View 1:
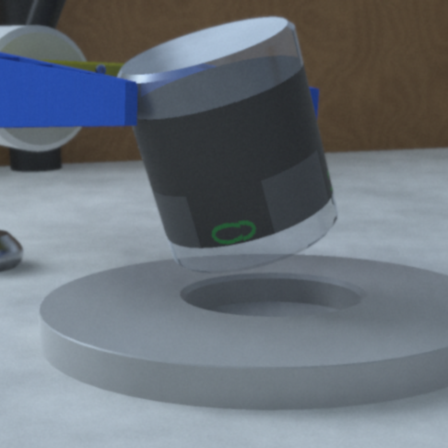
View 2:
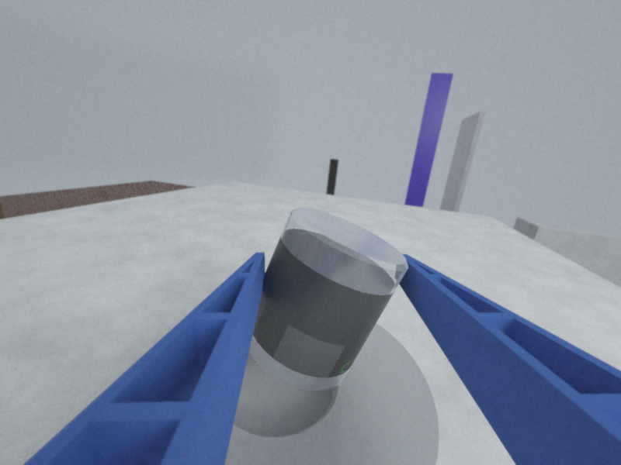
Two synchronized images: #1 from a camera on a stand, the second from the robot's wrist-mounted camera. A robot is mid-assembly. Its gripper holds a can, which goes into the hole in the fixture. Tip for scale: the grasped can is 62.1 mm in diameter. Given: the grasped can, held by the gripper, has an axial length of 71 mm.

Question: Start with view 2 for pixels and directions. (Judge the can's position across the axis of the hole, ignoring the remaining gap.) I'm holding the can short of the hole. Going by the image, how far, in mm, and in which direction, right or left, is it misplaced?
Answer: 8 mm, right
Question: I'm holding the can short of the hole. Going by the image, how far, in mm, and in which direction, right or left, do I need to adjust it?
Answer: 8 mm, left
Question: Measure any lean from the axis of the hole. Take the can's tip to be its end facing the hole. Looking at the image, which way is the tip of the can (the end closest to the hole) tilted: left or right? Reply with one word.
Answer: left
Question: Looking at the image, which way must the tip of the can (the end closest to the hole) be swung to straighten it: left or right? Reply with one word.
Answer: right
